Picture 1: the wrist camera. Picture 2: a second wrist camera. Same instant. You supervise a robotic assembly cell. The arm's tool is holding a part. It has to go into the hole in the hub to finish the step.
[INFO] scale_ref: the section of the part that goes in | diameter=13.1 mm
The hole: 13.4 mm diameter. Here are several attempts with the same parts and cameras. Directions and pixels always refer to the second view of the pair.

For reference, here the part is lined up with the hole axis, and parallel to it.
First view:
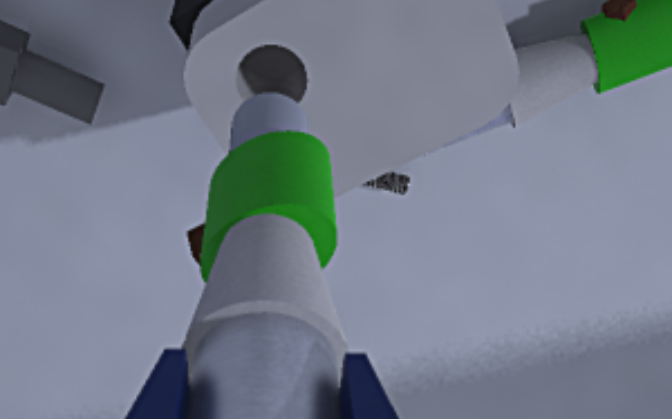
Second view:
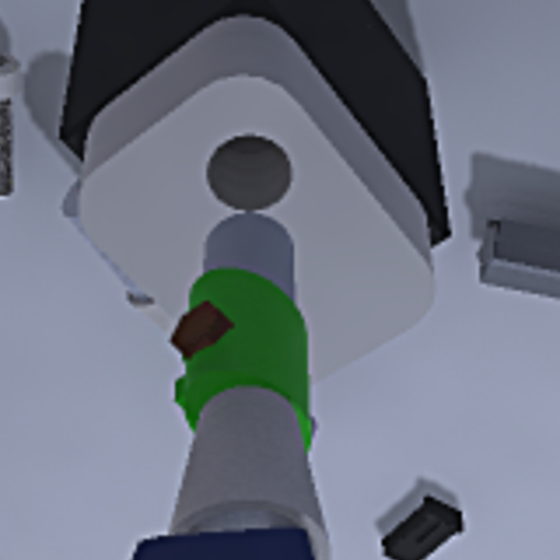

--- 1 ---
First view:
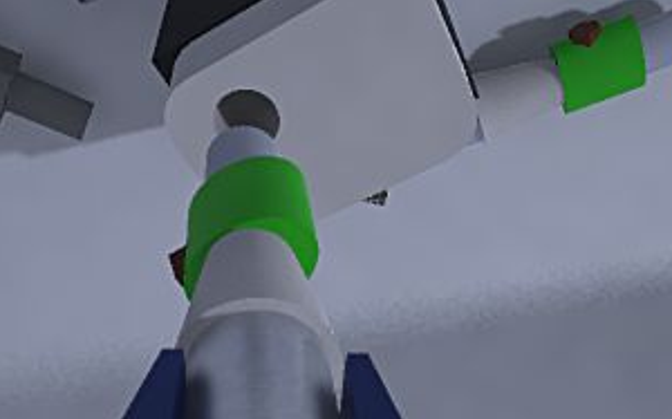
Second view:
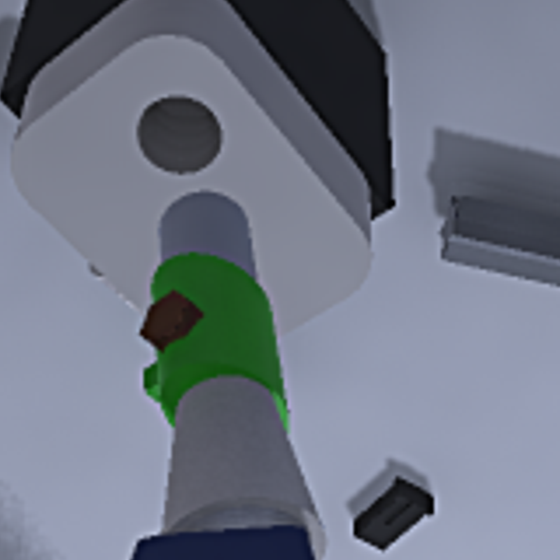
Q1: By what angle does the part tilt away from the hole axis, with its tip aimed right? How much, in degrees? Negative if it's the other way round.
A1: -8

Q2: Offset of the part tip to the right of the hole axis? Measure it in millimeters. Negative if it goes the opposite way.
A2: 5.0

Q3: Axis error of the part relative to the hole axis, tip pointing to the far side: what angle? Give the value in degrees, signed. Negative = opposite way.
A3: -2
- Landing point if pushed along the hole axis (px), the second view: (212, 135)

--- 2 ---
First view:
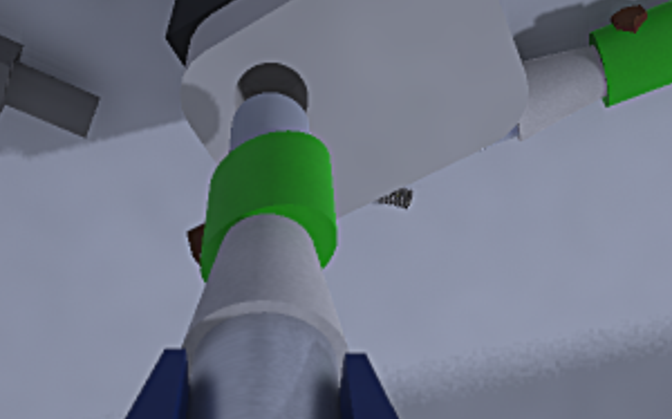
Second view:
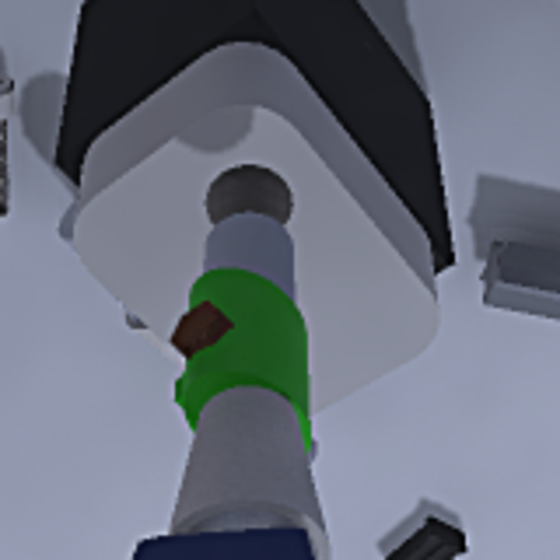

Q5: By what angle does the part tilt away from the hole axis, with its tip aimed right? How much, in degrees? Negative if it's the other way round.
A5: 0

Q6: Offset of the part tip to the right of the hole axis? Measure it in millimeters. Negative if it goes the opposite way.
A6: 0.0

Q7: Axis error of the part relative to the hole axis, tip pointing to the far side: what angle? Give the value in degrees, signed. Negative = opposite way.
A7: 0
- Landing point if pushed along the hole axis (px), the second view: (249, 204)

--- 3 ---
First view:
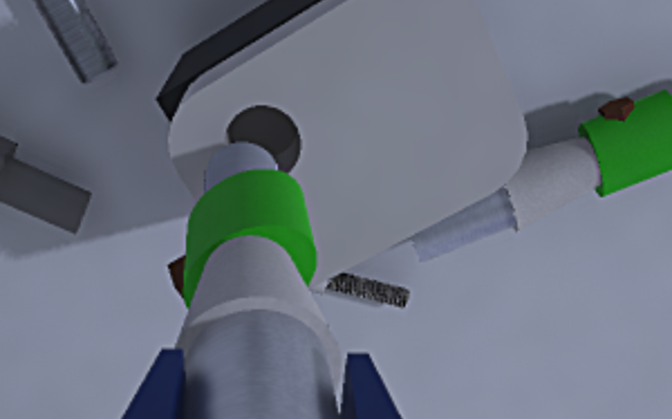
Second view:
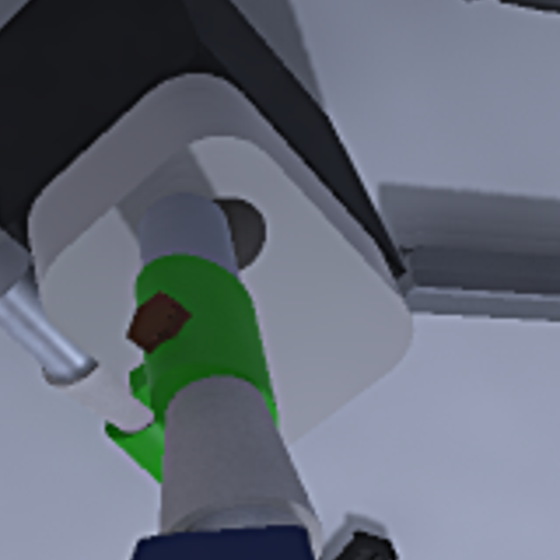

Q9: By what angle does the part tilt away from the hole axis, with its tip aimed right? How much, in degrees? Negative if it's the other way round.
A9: 5

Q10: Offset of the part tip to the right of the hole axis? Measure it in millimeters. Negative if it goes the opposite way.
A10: -5.1

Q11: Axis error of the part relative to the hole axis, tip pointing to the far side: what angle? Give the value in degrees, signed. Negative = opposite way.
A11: -3
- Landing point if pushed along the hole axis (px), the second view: (181, 226)
